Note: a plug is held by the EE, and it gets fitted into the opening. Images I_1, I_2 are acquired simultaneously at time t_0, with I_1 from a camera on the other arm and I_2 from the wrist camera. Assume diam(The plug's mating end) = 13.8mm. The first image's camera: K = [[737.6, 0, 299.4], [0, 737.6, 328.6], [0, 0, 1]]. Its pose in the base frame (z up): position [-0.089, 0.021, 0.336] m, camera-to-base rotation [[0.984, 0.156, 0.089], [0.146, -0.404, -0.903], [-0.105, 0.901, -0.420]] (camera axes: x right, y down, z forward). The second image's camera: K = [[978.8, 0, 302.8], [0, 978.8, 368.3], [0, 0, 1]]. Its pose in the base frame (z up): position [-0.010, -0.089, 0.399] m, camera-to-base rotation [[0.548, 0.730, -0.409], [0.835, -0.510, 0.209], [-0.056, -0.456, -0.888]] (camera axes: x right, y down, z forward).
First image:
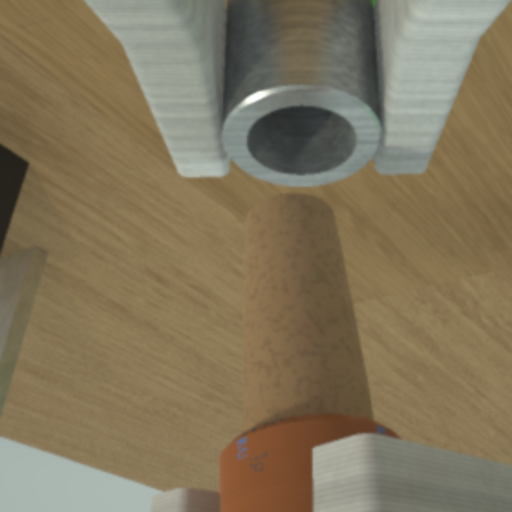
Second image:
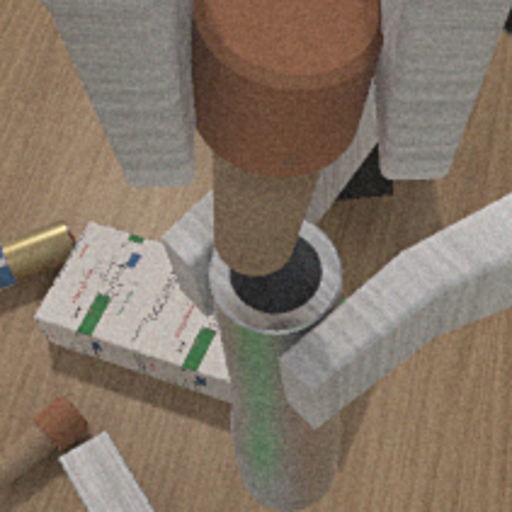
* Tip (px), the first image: (290, 222)
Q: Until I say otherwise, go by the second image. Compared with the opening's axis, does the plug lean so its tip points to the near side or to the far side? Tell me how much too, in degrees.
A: 1 deg to the near side
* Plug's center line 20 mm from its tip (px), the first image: (303, 365)
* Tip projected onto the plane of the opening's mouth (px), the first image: (289, 153)
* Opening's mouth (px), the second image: (275, 271)
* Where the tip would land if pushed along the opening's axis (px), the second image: (257, 273)
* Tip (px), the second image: (254, 240)
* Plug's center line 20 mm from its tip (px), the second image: (267, 158)
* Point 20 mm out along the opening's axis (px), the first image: (303, 282)
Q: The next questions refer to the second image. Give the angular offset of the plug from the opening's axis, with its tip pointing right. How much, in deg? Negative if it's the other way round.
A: -7
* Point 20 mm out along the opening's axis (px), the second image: (271, 202)
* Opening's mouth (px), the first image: (301, 142)
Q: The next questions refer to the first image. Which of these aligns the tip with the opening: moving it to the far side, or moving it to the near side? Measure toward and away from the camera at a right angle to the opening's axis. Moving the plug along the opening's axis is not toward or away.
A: Near side
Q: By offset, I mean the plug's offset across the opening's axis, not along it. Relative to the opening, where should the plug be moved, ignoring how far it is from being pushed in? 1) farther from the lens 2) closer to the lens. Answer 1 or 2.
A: 2
